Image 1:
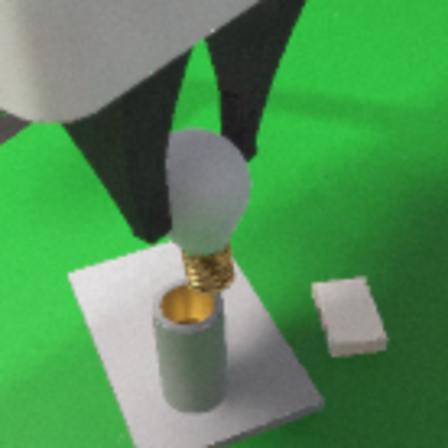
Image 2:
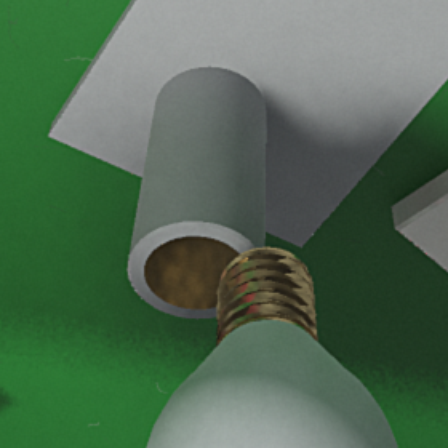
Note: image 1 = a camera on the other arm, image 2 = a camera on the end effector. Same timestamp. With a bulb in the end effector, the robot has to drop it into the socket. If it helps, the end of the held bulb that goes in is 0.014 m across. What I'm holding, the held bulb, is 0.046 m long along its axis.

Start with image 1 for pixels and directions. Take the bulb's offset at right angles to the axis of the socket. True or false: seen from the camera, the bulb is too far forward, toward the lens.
False
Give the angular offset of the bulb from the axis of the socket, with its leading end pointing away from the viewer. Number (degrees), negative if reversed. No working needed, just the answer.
-7
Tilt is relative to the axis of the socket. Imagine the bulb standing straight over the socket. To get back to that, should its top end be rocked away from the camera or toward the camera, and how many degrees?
Toward the camera, 7 degrees.
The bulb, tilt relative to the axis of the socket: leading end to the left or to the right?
Right
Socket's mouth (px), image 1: (187, 303)
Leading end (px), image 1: (211, 280)
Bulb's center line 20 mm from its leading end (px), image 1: (200, 221)
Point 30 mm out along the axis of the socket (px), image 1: (179, 220)
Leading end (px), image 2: (265, 283)
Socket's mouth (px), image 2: (196, 273)
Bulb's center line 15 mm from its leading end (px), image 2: (267, 369)
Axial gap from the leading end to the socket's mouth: 1.1 mm
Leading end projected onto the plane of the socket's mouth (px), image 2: (265, 277)
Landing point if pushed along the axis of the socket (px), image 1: (211, 283)
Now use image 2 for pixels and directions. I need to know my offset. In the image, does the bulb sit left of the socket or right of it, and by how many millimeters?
Right of it, 10.1 mm
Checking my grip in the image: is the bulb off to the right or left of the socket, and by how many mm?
Right, 10.1 mm
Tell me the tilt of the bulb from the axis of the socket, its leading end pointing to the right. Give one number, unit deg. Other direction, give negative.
-1
